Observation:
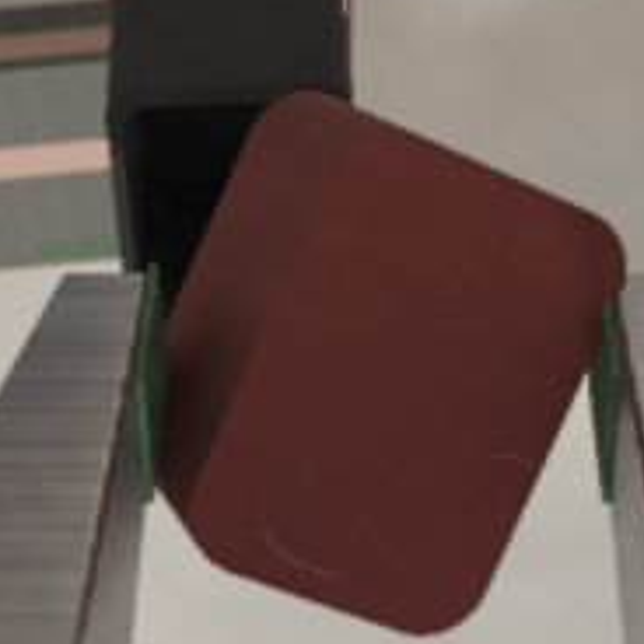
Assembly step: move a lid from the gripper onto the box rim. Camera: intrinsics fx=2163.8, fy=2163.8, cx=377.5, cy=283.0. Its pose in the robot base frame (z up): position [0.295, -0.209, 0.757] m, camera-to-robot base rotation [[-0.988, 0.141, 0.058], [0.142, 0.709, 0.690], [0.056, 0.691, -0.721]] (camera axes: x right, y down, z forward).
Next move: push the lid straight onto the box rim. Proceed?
Not yet. Swing the lid's back end 14.2° left and 31.0° away from the camera, pivoting on its leading end. Roll it 30.7° counterclockwise, as seen from its back end. Move the lid 7.5 mm left. Then push it straight on.
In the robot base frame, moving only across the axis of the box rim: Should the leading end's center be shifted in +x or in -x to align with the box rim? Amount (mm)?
7.4 mm +x
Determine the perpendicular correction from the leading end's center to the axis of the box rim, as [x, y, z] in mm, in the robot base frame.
[7.4, -1.0, 0.0]
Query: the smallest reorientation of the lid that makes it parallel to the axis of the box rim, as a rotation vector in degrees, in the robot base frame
[-28, 19, 0]
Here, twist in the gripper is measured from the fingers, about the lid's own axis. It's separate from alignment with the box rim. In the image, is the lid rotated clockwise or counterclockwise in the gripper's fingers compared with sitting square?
clockwise
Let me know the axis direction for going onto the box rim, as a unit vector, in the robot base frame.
[0.00, 0.00, -1.00]
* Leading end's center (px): (322, 318)
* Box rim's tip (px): (235, 223)
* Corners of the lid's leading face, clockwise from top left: (276, 70), (532, 184), (366, 552), (106, 457)
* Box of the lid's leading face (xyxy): [106, 70, 532, 552]
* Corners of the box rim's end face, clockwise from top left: (101, 90), (352, 82), (354, 342), (130, 350)
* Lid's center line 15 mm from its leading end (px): (373, 359)
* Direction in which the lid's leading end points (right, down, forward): [-0.30, -0.20, 0.93]
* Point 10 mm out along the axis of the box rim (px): (236, 299)
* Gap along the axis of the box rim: 12.9 mm
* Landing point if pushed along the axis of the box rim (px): (317, 220)
